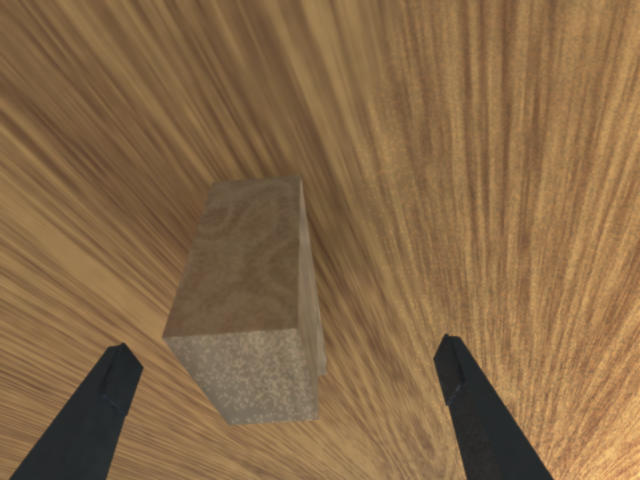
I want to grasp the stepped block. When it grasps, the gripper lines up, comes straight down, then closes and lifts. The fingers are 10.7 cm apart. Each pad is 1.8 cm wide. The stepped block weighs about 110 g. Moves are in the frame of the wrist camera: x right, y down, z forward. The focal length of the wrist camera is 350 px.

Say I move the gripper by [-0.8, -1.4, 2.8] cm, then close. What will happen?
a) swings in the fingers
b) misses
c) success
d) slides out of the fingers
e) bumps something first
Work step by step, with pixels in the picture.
Open fingertips: [150, 302] and [397, 295]
Their height above the table: 2.3 cm
Way in: clear.
The fingers overlap it by 4.4 cm from their tips.
Width at the pads: 3.5 cm
Once gripped, the pads press on it head-on.
Weight: about 110 g
Center of mass: [272, 308], 0.0 cm horizontally from the middle of where it's gripped
The pads can hold that.
Answer: c

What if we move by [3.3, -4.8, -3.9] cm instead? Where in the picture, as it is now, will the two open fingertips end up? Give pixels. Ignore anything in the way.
[185, 207] and [624, 197]

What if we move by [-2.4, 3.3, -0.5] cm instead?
[57, 458] and [373, 447]

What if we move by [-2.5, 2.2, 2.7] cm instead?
[111, 385] and [360, 377]

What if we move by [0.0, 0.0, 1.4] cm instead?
[154, 342] and [425, 335]

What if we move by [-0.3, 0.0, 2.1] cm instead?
[156, 337] and [414, 330]

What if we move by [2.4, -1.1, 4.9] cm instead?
[237, 299] and [453, 293]

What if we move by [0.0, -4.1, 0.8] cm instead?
[146, 239] and [431, 232]

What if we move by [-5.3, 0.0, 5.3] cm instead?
[85, 320] and [297, 314]
